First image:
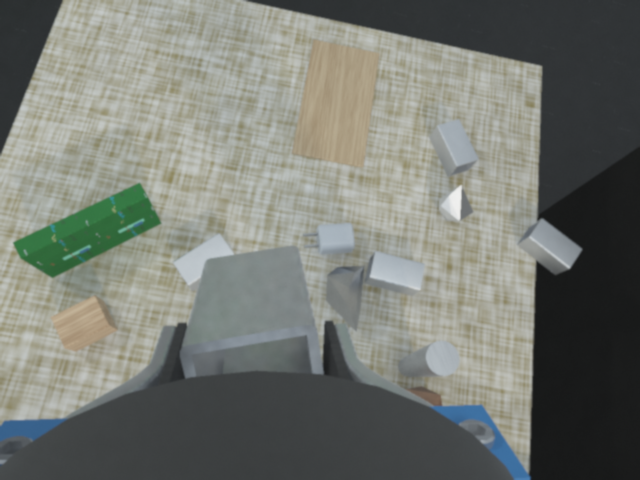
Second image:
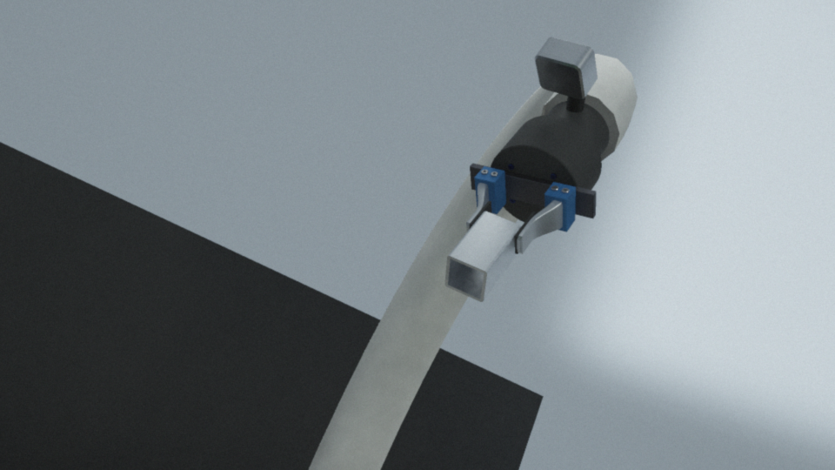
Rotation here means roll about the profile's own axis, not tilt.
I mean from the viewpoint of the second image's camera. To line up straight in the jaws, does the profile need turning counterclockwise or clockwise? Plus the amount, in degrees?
counterclockwise, 10 degrees
